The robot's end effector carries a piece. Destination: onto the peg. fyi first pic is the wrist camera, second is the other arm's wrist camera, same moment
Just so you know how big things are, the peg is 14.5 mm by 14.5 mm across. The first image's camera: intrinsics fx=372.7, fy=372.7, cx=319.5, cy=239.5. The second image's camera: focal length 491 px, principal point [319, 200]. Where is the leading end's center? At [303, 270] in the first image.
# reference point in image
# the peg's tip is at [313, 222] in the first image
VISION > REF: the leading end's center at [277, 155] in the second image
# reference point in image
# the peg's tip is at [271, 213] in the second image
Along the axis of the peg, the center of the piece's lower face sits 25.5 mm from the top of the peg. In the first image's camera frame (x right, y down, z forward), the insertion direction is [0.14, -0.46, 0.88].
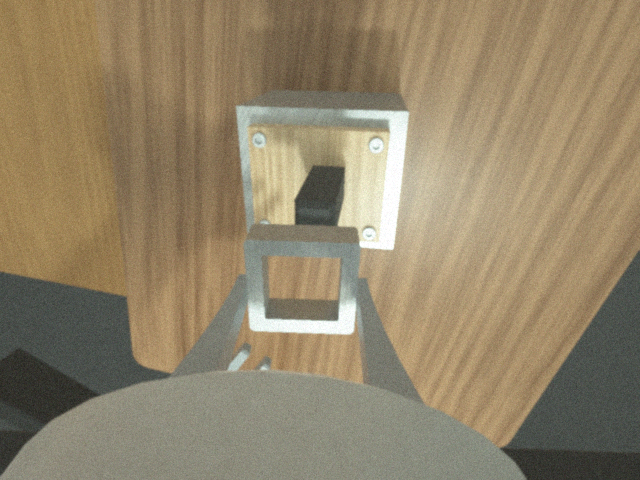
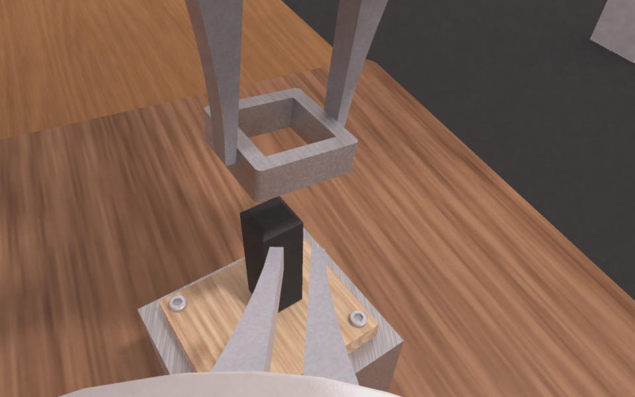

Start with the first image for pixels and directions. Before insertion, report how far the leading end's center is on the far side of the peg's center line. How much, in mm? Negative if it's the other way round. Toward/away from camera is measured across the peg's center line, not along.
+3.1
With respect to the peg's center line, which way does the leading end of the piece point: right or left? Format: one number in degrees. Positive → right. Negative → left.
-7
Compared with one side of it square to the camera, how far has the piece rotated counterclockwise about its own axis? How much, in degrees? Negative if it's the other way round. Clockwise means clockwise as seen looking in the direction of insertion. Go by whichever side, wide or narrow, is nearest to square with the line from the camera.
+5
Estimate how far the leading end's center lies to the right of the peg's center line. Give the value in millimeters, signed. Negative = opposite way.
+2.0
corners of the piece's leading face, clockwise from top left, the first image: [250, 222], [358, 226], [351, 312], [256, 308]
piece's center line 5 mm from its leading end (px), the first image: [302, 279]
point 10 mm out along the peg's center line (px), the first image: [309, 235]
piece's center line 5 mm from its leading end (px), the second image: [279, 140]
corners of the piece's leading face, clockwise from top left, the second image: [203, 138], [294, 116], [353, 172], [255, 204]
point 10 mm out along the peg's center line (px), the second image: [269, 190]
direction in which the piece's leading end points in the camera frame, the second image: [-0.13, 0.75, 0.65]
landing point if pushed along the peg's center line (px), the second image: [279, 219]
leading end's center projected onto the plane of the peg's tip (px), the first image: [316, 231]
